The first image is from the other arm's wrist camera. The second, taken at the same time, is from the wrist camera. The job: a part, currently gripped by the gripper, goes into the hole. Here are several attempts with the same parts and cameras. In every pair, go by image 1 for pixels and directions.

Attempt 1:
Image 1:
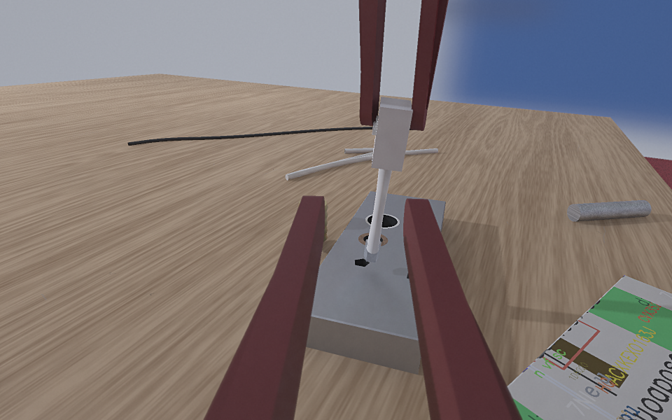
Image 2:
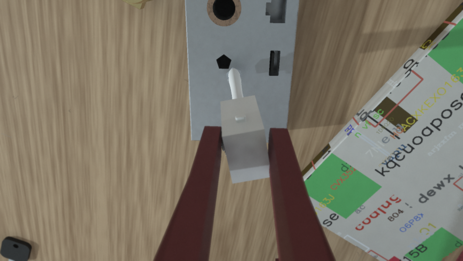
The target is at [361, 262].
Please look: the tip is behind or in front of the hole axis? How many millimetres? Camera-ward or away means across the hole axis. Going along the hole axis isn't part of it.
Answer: 5.2 mm in front

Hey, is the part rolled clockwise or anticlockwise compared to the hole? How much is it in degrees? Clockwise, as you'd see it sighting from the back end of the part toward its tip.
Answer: 11° anticlockwise

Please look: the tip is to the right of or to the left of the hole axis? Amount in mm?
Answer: 4.2 mm right

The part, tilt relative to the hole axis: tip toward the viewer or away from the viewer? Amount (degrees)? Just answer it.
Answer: 4° away

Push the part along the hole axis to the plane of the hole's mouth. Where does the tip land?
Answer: [370, 269]

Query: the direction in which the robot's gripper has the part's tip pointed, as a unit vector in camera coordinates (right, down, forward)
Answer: [-0.10, 0.88, 0.46]

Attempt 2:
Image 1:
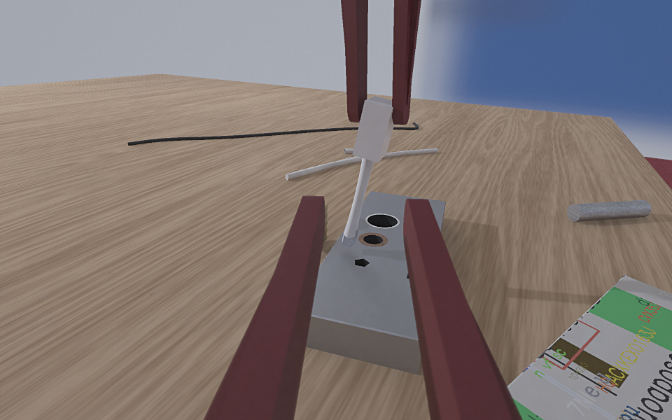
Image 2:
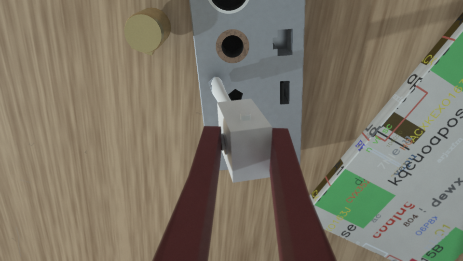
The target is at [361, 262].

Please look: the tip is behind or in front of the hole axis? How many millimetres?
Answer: 10.7 mm behind

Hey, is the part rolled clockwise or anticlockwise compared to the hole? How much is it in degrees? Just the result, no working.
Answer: 1° clockwise

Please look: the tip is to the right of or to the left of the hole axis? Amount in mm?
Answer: 7.1 mm left

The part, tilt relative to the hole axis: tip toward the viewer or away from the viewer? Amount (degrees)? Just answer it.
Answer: 2° away

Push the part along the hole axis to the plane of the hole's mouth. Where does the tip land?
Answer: [347, 250]

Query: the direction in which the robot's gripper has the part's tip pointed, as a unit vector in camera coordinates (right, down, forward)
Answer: [-0.20, 0.88, 0.43]

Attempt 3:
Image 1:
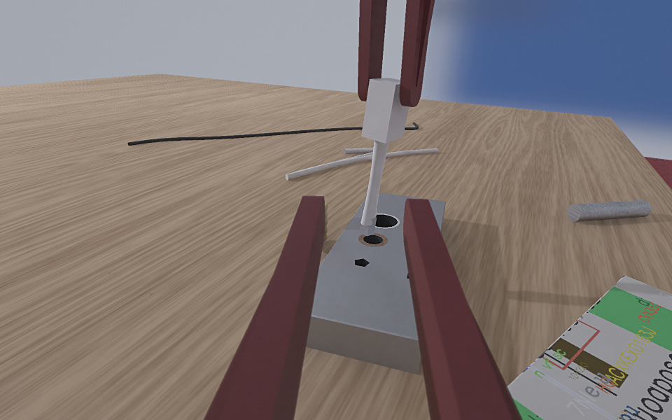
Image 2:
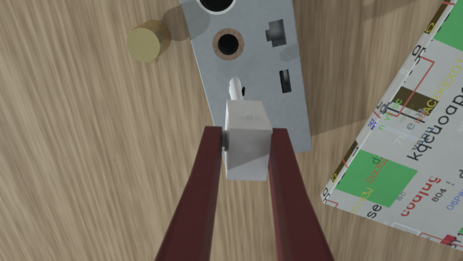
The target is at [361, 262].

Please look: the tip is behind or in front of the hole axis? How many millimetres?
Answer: 8.1 mm behind

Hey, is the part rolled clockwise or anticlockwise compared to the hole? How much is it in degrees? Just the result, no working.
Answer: 17° clockwise

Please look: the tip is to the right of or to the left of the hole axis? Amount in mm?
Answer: 1.4 mm right

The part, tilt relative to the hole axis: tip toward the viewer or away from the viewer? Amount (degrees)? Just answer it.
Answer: 1° away

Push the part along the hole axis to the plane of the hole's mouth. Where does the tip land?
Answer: [365, 254]

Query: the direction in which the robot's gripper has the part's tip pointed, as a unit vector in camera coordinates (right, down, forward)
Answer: [-0.13, 0.90, 0.41]
